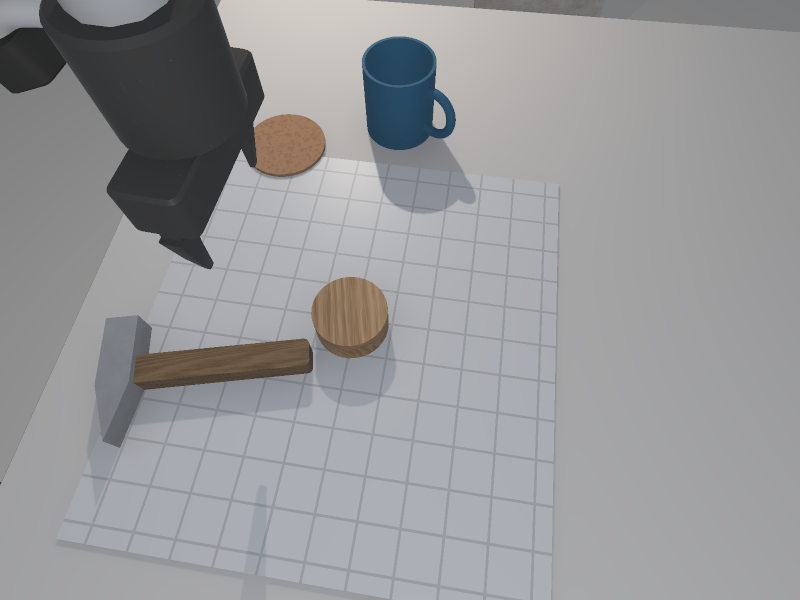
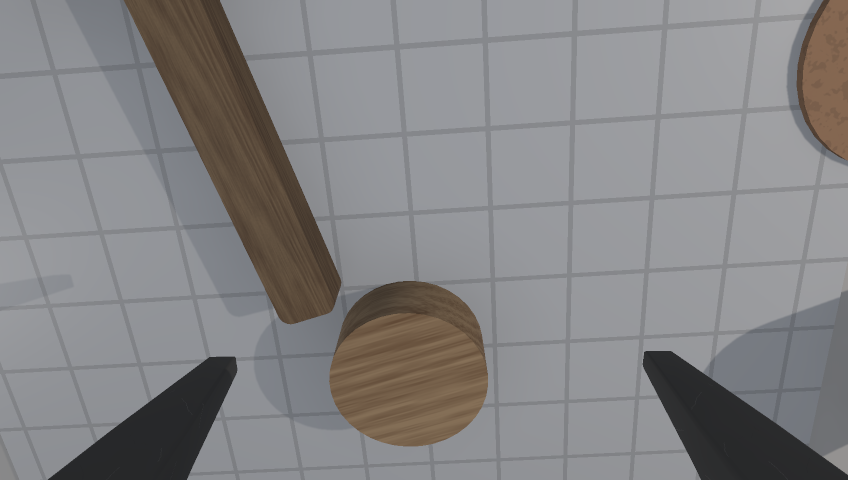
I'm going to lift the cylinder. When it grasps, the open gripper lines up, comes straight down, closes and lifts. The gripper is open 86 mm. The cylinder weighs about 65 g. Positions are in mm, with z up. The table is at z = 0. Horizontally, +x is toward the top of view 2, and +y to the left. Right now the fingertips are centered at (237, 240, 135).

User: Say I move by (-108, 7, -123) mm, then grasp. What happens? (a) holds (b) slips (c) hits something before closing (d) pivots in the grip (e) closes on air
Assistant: b
